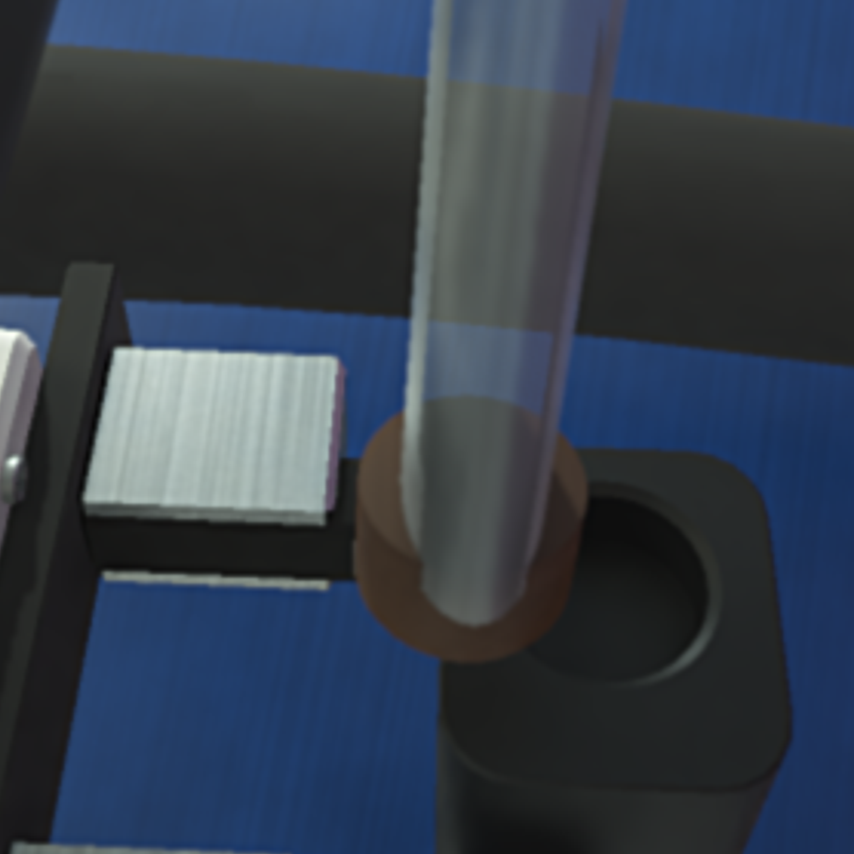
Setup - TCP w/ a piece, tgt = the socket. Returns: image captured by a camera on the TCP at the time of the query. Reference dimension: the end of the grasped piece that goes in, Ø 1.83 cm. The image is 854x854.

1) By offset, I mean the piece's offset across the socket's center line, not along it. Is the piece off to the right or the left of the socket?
It's off to the left.
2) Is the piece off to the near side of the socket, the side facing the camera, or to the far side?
near
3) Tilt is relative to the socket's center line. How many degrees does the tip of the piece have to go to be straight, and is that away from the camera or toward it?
8.7°, away from the camera
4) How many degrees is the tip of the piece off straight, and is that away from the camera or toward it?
8.7°, toward the camera
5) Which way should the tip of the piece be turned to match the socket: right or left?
Right
